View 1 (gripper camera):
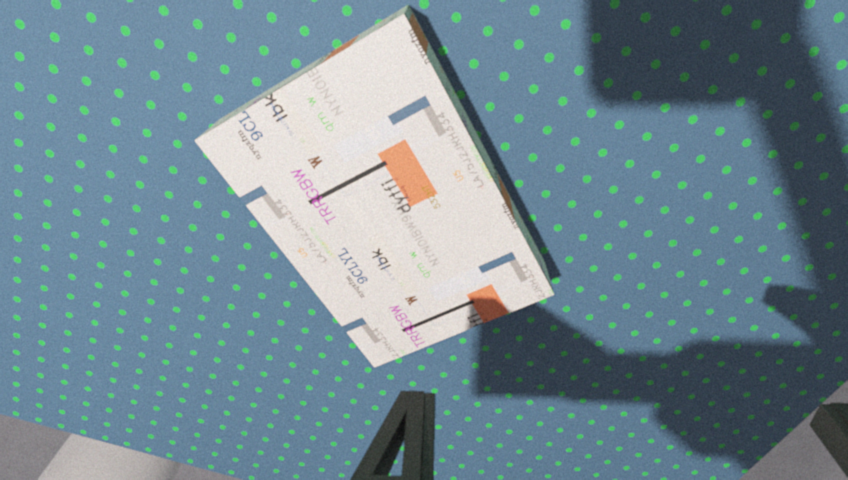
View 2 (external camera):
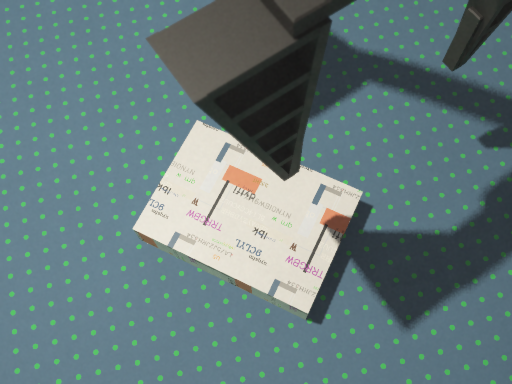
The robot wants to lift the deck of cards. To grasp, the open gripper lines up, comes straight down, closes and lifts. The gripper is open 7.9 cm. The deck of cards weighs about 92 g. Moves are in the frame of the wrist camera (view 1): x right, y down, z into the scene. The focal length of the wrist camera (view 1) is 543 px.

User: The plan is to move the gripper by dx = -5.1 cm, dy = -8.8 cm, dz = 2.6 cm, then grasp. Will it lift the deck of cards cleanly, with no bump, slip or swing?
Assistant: No.

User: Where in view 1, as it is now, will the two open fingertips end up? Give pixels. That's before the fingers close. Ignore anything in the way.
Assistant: (237, 33) and (541, 36)
